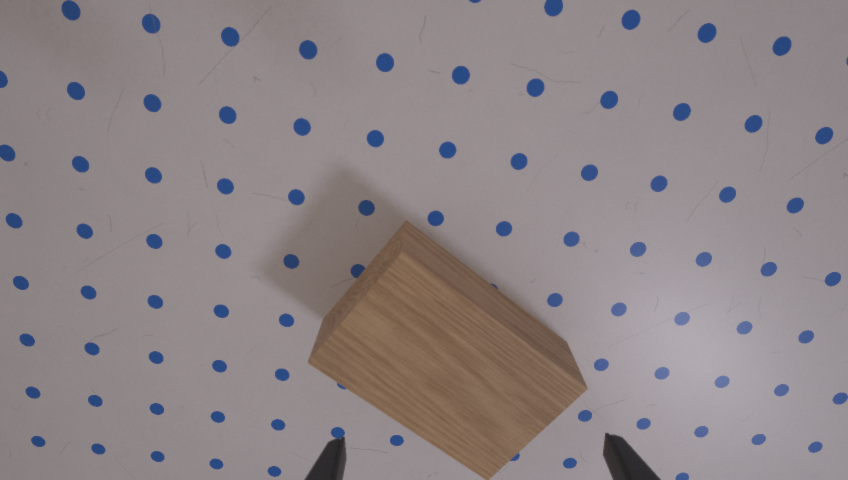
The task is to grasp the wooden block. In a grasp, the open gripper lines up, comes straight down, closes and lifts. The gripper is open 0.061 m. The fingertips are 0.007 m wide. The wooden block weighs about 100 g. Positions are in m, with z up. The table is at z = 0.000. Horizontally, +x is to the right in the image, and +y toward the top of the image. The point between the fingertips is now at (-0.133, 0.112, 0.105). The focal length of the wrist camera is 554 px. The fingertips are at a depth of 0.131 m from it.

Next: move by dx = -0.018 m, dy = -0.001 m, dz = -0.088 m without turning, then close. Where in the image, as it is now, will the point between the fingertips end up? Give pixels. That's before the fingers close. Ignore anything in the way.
(409, 288)

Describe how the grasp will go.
It slips out as the fingers close.
